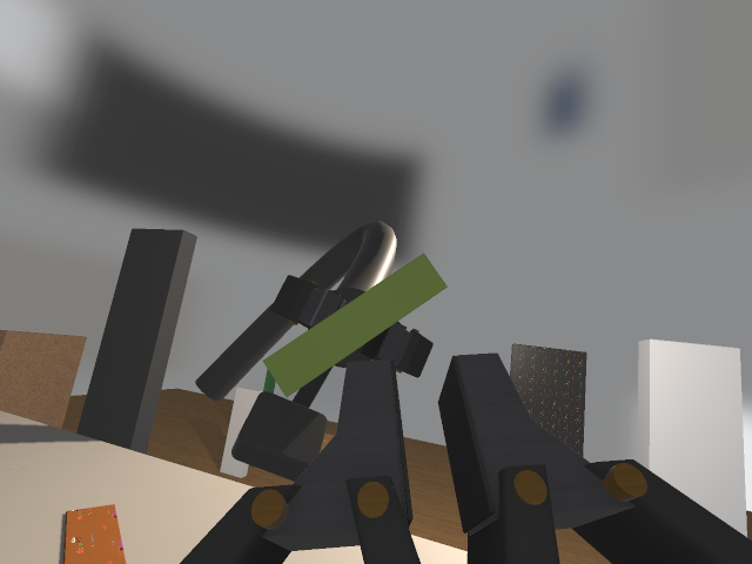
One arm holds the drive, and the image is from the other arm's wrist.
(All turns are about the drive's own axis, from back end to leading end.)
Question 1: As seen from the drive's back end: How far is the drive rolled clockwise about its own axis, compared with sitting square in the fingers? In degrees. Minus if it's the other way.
-31.0

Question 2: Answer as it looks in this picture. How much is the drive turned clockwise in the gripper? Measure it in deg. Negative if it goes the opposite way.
31.0

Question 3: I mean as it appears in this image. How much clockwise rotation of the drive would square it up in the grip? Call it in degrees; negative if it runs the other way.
-31.0

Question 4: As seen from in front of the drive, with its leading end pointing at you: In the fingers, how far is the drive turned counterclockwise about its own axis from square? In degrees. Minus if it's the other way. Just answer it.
-31.0
